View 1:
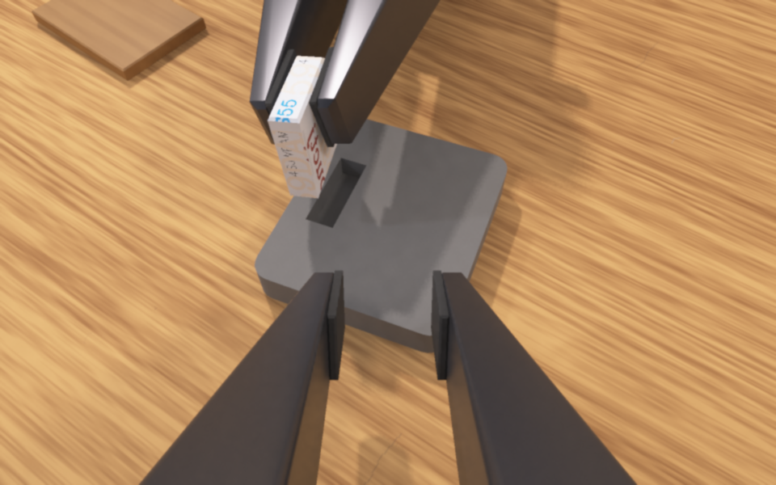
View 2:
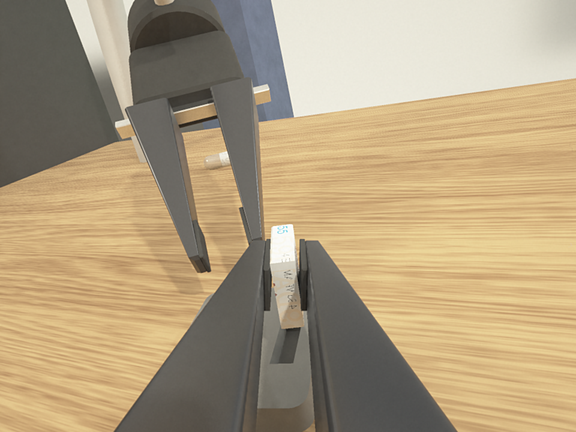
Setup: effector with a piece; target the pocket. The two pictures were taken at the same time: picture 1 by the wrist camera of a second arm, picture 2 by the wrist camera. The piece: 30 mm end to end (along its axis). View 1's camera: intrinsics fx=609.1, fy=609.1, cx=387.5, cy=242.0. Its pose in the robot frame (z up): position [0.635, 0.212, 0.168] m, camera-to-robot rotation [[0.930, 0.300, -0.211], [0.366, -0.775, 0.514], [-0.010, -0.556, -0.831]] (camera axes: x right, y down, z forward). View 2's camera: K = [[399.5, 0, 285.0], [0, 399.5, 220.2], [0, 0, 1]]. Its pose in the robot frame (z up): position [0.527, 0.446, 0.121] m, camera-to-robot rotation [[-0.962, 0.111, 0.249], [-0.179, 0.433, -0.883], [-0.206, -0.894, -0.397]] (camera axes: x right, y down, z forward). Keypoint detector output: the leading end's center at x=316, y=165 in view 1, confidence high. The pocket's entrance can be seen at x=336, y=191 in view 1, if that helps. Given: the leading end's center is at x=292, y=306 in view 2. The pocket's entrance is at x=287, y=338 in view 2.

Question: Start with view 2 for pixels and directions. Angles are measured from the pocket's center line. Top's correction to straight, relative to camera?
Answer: 3° away from the camera.
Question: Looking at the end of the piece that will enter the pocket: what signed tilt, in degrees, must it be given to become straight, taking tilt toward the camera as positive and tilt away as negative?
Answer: 3°
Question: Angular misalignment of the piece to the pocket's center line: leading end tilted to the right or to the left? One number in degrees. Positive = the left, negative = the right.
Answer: 4
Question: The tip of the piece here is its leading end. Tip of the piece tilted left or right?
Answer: Left
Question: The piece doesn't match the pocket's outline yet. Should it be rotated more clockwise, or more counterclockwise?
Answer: It should be rotated more clockwise.
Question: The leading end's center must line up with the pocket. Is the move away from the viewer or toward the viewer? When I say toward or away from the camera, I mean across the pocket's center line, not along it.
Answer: Toward
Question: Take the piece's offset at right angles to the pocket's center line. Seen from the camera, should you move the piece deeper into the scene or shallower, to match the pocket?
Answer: Shallower
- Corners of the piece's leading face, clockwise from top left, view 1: x=316, y=136, x=337, y=138, x=316, y=197, x=294, y=195
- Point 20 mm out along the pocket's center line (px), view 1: x=331, y=149
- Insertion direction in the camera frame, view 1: [0.01, 0.56, 0.83]
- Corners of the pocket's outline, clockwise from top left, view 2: x=282, y=317, x=303, y=316, x=293, y=363, x=269, y=363
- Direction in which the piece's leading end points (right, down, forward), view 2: [0.13, 0.89, 0.44]
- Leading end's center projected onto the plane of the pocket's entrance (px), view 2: x=298, y=333
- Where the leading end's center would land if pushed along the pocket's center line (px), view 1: x=321, y=194
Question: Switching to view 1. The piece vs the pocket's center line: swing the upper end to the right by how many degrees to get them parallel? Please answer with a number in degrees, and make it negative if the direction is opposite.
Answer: 3
